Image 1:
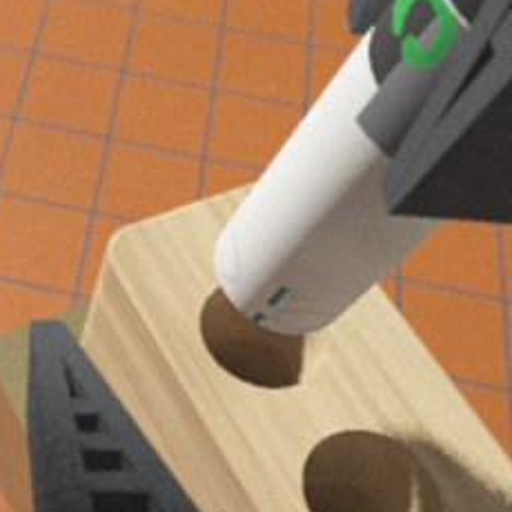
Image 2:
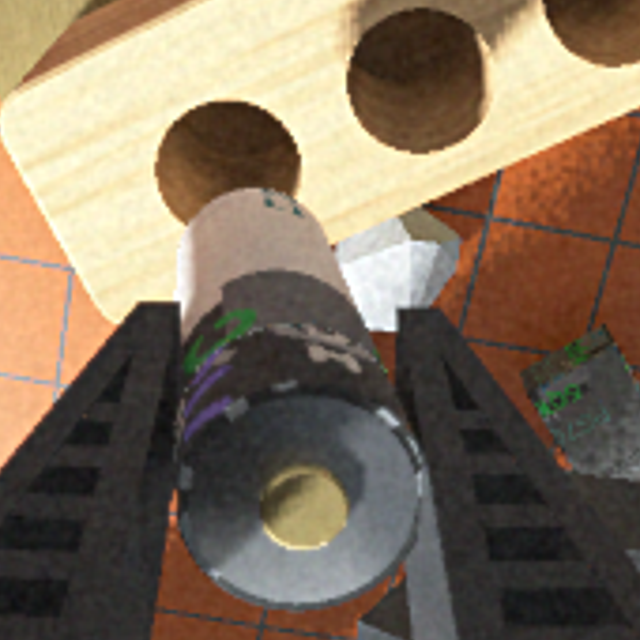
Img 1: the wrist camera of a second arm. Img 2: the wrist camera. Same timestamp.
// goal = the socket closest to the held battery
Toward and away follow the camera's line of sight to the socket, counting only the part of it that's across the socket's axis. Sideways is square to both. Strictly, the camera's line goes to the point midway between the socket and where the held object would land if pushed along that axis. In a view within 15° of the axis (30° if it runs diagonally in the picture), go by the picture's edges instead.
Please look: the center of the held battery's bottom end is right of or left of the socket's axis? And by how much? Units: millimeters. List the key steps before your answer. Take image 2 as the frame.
Leading end at (254, 263), socket at (228, 170)
Gap along the axis ≈ 22.0 mm
Pushed straight in, it lands at (259, 203)
Its miss has a component of 35.3 px right
Scale that way ≈ 7.55 px/mm
Offset = 35.3 / 7.55 = 4.7 mm
So: right, 4.7 mm
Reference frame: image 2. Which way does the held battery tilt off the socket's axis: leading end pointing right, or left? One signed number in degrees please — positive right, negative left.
-4
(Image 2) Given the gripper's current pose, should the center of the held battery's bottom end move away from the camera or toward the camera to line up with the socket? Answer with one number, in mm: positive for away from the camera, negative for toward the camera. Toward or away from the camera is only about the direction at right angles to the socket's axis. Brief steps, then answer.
Image 2: leading end at (254, 263), socket at (228, 170)
Image 1: leading end at (281, 271), socket at (263, 331)
Let g be the gap along the axis, d the offset away from image 2's camera, and s the offset to the right in image 2
s ≈ 4.7 mm
In image 2 it looks 10.3 mm out along the axis: 0.3 g + 0.95 d - 0.04 s = 10.3
In image 1 it looks 7.9 mm out along the axis: 0.58 g - 0.32 d - 0.75 s = 7.9
Solving: g = 22.0 mm, d = 4.1 mm
So: -4.1
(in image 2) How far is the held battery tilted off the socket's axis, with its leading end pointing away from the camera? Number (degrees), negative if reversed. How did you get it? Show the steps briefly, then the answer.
Leading end at (254, 263)
50 mm back along its center line: (287, 424)
If it were straight, that would be at (234, 483)
The difference has a component of 61.7 px toward the camera
At about 10.51 px/mm, that's 61.7 / 10.51 = 5.9 mm
Its back end leans asin(5.9 / 50) = 7° that way, so its leading end points away from the camera
So: 7
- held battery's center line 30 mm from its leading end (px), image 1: (402, 137)
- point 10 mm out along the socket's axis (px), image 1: (283, 296)
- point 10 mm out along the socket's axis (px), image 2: (224, 194)
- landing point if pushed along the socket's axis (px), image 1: (236, 353)
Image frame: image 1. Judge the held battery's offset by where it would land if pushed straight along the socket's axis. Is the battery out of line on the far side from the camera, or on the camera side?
On the camera side, 5.9 mm.
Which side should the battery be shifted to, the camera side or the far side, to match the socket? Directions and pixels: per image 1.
The far side, 5.9 mm.
